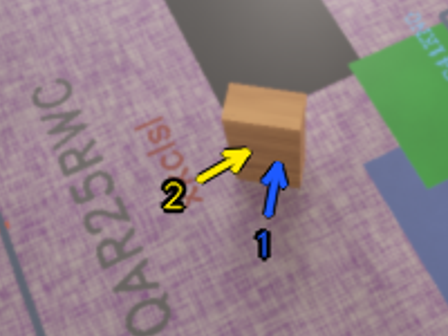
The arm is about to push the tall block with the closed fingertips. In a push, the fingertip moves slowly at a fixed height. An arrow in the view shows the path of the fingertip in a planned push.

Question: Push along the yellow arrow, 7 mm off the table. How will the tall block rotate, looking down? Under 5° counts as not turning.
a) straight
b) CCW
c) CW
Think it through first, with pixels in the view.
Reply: The push goes from (200, 179) to (245, 152).
In the view, it goes mostly right.
The center of mass is at (267, 140). Projected to the push's height, it's at (270, 162).
The push's line passes above the center of mass.
Pushing right, above the center of mass, turns it clockwise.
Answer: c
